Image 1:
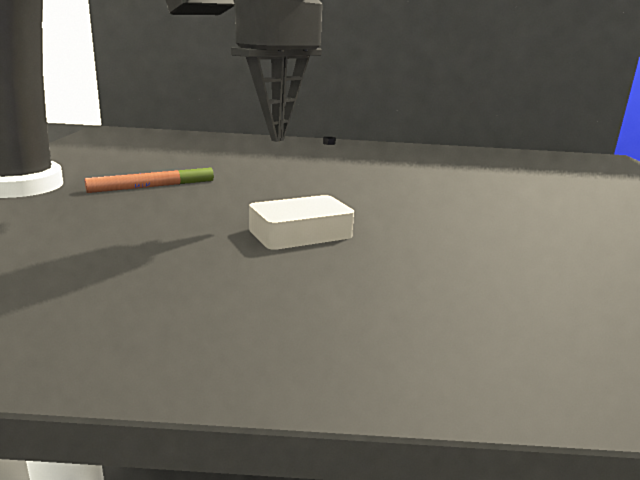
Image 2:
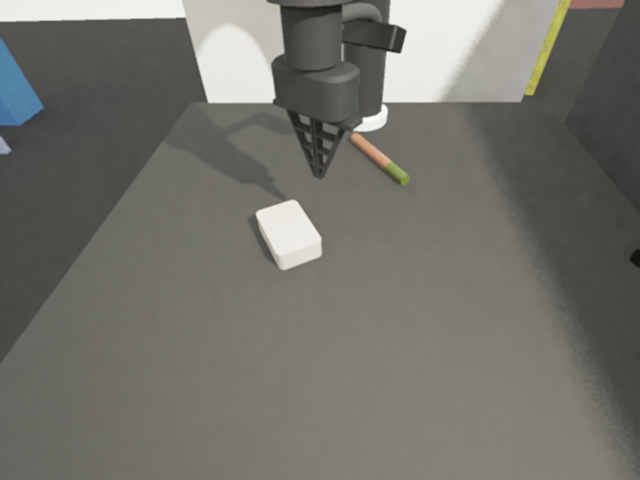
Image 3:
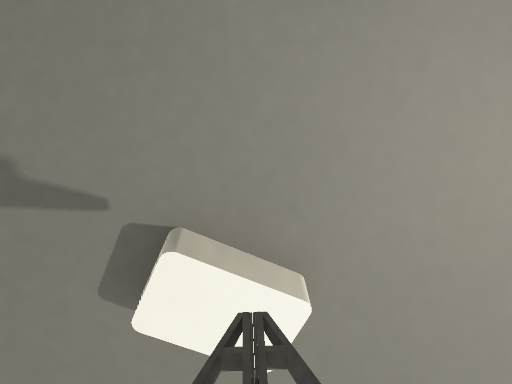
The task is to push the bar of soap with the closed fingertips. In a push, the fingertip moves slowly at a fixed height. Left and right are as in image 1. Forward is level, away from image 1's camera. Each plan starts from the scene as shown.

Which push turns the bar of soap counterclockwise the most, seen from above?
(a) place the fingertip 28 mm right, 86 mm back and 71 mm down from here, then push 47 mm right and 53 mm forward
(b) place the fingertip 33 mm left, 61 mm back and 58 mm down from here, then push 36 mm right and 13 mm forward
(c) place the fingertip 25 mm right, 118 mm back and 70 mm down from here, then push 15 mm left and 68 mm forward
(a)
